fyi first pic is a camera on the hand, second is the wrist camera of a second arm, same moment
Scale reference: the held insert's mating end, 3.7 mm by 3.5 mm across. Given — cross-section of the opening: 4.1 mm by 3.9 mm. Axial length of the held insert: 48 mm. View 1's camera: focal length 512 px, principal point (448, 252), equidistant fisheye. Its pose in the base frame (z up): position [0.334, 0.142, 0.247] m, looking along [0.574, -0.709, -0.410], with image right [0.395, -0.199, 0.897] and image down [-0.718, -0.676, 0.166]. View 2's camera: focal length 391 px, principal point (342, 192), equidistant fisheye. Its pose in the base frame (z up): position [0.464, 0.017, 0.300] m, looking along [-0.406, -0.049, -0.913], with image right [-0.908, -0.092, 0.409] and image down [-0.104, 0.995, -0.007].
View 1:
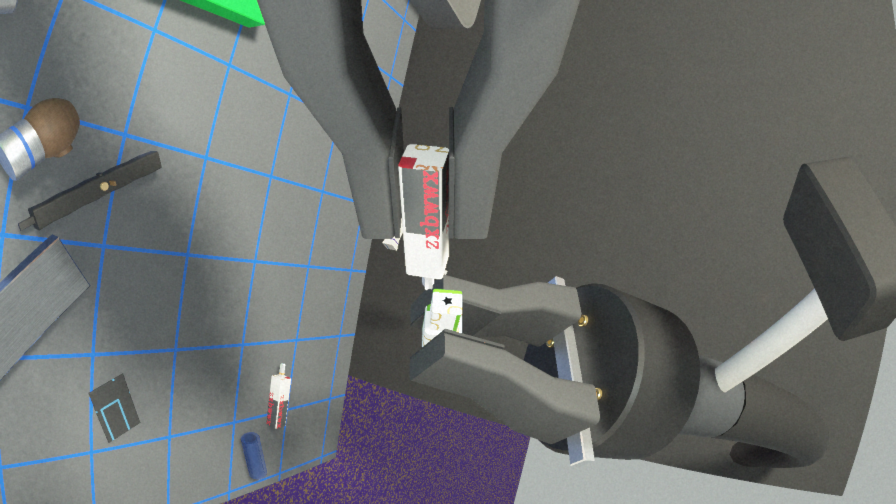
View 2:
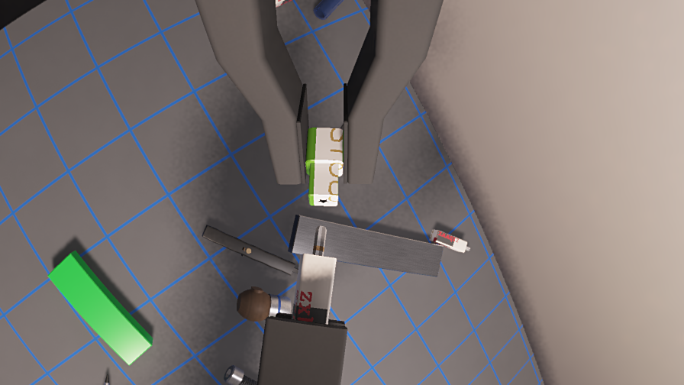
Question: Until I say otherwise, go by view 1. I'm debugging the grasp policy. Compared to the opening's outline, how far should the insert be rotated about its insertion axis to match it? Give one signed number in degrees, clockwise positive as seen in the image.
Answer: -10.9°
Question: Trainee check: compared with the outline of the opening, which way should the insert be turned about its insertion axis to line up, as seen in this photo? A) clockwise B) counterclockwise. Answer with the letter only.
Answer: B
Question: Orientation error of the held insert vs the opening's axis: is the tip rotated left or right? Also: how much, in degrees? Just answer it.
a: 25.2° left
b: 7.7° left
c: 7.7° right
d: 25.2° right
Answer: c
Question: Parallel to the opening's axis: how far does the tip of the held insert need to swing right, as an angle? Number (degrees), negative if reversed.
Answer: -7.7
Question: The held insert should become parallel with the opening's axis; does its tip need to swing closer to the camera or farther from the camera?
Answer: Farther
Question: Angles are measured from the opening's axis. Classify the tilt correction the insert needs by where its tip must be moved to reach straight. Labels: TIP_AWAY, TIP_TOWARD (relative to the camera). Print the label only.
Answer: TIP_AWAY
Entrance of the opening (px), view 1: (447, 300)
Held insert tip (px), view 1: (428, 286)
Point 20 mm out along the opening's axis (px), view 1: (456, 262)
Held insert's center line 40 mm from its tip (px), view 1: (424, 183)
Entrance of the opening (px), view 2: (323, 201)
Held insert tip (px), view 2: (322, 226)
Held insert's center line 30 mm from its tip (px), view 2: (310, 315)
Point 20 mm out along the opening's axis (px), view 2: (321, 262)
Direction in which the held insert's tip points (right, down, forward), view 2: [0.12, -0.96, 0.25]
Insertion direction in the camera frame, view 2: [0.02, -0.93, 0.36]
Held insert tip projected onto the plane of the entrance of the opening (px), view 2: (322, 208)
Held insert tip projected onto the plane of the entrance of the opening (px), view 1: (426, 298)
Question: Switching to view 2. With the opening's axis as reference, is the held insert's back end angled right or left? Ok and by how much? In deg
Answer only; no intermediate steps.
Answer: Left, 5.8°
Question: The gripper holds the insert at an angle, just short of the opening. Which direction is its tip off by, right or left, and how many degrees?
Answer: Right, 5.8 degrees
